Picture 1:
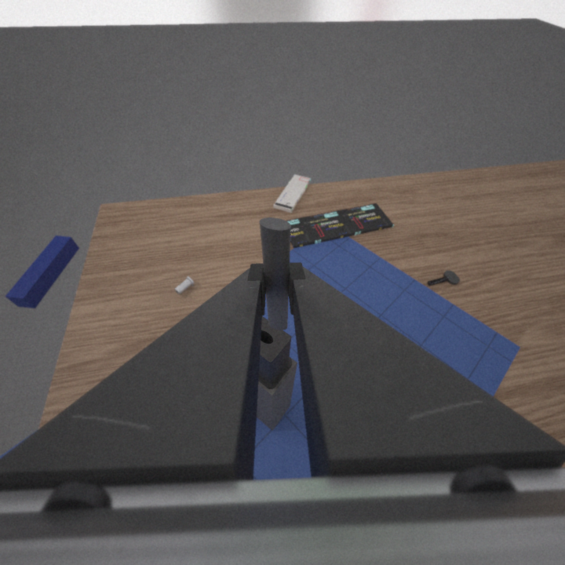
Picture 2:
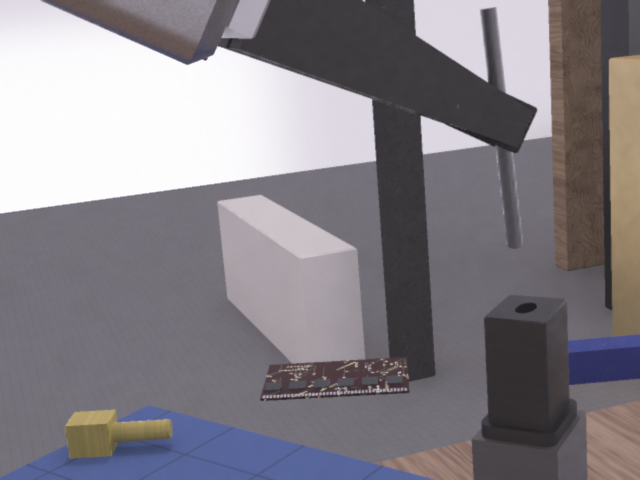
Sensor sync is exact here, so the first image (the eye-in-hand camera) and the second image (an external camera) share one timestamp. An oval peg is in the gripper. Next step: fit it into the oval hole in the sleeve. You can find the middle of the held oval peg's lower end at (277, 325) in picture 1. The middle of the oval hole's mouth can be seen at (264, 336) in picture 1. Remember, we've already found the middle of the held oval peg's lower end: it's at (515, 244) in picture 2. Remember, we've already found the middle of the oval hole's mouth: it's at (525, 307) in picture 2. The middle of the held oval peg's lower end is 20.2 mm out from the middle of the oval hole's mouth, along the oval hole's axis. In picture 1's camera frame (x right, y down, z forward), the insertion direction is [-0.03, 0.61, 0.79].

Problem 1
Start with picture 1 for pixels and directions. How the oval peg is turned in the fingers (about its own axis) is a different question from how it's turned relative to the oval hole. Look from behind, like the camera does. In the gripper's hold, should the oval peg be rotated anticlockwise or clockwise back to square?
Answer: It should be rotated anticlockwise by 16 degrees.
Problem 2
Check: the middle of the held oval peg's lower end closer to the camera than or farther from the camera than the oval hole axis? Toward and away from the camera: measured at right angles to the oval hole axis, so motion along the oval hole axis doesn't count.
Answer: Closer
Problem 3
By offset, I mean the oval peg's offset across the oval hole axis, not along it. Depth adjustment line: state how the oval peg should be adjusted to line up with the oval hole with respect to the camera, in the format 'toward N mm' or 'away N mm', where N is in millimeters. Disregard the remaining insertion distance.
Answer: away 5 mm
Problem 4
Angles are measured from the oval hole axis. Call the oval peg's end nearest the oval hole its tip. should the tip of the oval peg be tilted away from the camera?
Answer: no
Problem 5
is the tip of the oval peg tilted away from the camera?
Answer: yes
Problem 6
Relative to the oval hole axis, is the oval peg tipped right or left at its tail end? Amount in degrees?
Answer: 2° left
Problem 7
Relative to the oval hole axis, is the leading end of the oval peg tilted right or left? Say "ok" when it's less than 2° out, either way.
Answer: ok
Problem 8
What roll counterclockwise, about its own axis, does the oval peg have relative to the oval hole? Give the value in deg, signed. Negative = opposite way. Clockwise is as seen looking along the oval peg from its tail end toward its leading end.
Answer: 23
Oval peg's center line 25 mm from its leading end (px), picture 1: (277, 296)
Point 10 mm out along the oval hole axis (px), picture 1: (264, 327)
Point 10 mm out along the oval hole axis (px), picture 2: (524, 273)
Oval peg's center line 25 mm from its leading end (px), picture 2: (504, 152)
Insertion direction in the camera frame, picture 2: [0.08, 0.97, 0.23]
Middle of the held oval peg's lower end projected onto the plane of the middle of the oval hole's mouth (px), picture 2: (517, 316)
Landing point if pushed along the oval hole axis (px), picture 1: (277, 345)
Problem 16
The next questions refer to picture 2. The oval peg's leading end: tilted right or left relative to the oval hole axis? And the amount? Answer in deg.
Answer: 4° right
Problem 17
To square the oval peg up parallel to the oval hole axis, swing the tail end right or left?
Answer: Right
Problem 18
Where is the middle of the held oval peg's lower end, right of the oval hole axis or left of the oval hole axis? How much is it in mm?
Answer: 2 mm left
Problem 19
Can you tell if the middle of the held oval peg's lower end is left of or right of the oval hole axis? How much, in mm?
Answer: 2 mm left
